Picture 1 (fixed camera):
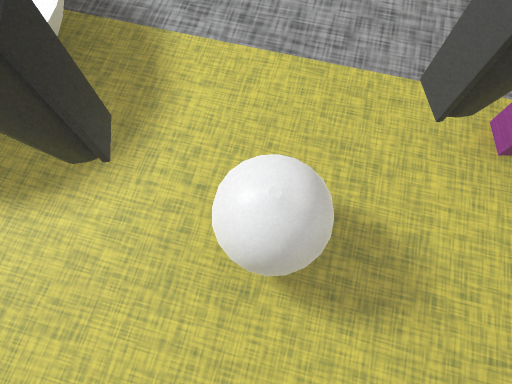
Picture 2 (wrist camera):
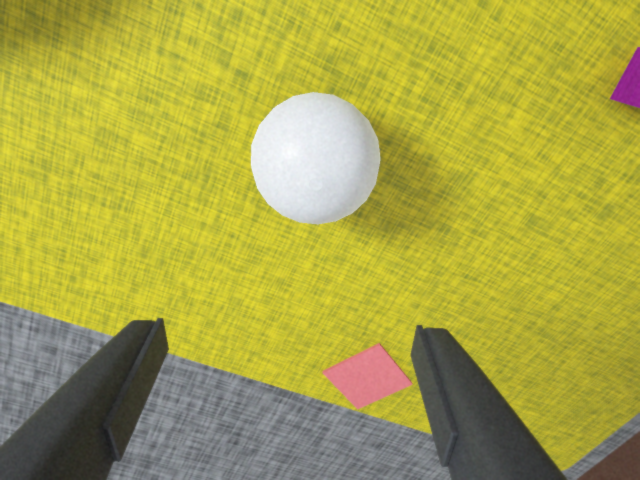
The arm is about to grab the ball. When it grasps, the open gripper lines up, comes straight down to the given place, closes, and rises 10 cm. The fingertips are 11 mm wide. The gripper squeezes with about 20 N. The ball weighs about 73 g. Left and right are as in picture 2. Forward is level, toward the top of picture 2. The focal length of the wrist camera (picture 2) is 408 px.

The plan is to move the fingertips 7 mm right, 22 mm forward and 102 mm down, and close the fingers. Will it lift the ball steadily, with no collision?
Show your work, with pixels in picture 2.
Open fingertips: [244, 142] and [387, 148]
Their height above the table: 36 mm
Way in: clear.
The fingers overlap it by 25 mm from their tips.
Width at the pads: 58 mm
Once gripped, the pads press on it about 15° from head-on.
Weight: about 73 g
Center of mass: [315, 160], 9 mm horizontally from the middle of where it's gripped
The pads can hold that.
Answer: Yes.

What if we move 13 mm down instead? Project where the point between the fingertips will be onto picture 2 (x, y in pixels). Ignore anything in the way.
[293, 305]

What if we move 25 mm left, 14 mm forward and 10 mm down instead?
[199, 273]

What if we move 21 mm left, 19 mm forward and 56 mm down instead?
[239, 192]

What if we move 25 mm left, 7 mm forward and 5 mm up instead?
[188, 332]
